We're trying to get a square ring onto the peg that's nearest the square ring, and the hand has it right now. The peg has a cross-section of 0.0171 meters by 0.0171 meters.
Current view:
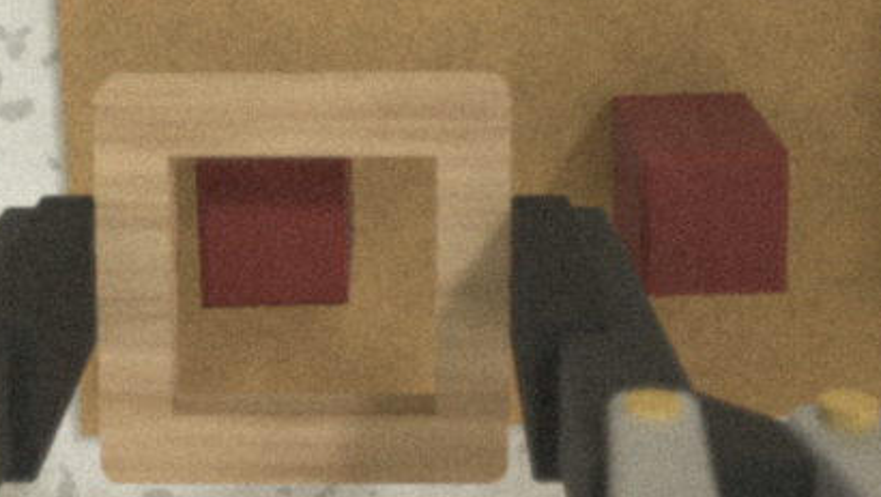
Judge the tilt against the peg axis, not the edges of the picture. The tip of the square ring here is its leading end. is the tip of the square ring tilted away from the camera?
yes
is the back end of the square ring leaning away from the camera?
no
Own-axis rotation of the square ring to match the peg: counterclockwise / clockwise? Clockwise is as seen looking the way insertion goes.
counterclockwise
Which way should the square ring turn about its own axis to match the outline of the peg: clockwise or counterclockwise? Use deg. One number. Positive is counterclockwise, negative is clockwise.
2
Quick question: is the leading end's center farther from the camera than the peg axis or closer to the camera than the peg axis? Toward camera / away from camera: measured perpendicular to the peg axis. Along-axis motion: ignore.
farther
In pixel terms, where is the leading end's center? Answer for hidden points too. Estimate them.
[306, 269]
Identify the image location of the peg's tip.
[271, 238]
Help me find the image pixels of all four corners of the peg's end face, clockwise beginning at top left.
[203, 177], [334, 173], [338, 299], [209, 302]
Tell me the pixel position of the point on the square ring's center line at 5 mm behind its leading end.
[303, 282]
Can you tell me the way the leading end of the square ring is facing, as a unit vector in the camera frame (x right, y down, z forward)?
[0.00, -0.13, 0.99]
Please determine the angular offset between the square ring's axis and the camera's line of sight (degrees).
17 degrees
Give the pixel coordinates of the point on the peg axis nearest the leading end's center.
[268, 254]
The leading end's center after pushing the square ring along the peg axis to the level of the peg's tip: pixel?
[308, 253]
